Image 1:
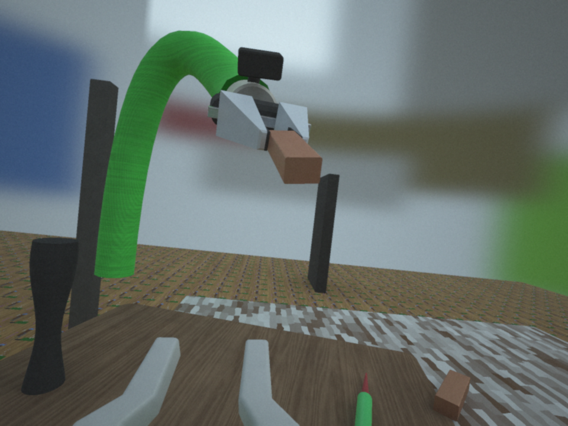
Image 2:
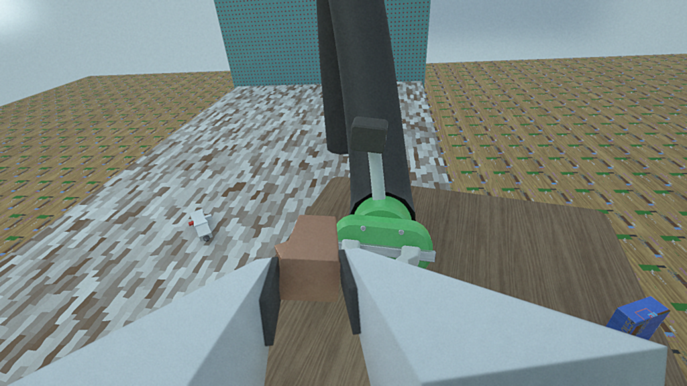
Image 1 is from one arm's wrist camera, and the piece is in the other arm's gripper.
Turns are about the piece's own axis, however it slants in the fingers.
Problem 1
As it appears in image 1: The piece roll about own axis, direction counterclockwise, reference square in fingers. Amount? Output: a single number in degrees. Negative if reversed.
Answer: +8.3
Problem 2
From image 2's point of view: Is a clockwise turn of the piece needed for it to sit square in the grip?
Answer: No
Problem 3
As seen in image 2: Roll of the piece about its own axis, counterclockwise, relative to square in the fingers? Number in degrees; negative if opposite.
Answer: -8.3
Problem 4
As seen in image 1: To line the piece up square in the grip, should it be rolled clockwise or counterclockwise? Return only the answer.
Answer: Clockwise
